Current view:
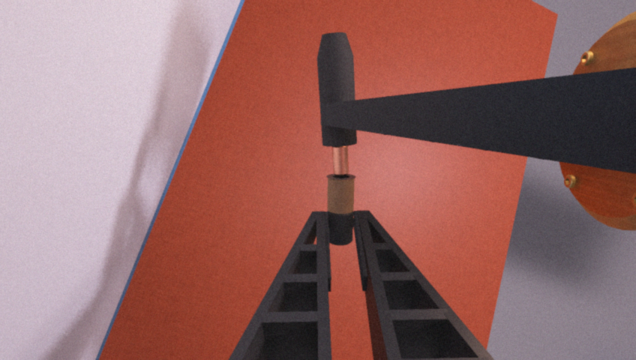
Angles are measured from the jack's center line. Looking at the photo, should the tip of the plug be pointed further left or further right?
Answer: It should be pointed further left.
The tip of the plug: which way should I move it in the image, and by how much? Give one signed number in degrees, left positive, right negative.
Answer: 4°
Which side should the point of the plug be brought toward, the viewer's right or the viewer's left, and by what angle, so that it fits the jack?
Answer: The viewer's left, 4°
